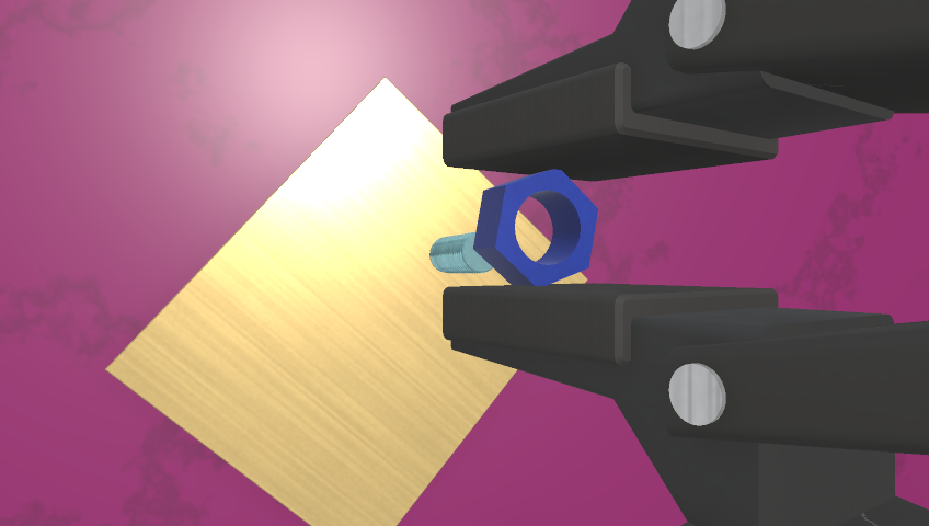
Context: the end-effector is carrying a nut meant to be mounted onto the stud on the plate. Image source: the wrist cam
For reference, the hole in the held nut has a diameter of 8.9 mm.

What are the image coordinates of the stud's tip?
(481, 252)
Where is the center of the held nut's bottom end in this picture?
(522, 230)
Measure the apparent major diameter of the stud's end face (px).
41 px
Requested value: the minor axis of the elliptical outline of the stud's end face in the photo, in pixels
38 px
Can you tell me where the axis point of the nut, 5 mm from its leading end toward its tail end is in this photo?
(541, 228)
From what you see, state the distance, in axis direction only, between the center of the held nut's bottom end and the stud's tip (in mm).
41 mm
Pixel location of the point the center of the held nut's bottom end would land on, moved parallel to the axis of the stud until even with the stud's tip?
(429, 243)
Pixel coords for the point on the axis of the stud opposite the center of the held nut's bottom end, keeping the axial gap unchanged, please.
(592, 243)
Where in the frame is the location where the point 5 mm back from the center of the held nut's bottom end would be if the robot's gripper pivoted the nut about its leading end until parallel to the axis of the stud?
(539, 227)
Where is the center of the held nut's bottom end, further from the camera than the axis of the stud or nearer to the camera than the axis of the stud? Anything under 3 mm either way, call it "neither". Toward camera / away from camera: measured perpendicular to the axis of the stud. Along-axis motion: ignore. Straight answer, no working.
nearer
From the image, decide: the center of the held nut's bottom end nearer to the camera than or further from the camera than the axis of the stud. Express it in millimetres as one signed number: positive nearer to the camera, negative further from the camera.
10
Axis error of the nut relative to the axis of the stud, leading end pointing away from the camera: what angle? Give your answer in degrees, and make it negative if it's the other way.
-3
